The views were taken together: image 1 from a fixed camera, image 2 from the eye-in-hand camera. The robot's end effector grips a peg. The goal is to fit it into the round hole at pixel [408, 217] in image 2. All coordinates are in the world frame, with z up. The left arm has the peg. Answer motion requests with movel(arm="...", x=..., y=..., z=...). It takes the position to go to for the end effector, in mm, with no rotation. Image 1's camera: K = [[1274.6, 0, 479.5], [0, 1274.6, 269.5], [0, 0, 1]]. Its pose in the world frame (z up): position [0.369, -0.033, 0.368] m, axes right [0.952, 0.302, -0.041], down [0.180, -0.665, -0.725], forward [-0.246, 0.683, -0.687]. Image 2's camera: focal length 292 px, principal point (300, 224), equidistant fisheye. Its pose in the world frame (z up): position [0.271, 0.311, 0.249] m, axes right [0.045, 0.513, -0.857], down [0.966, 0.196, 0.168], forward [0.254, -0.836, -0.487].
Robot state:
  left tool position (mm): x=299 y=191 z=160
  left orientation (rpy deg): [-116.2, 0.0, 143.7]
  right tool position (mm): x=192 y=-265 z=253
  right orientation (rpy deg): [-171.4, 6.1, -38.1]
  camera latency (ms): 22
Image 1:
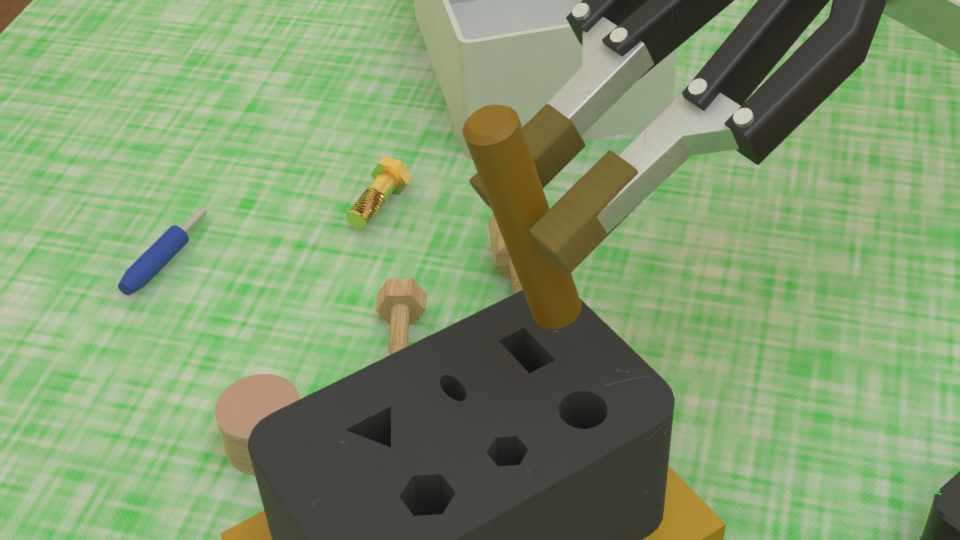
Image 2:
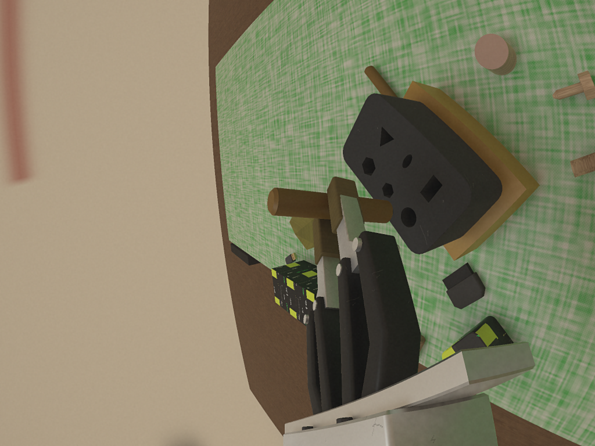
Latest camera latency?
22 ms

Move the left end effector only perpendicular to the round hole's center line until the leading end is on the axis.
movel(arm="left", x=308, y=184, z=160)
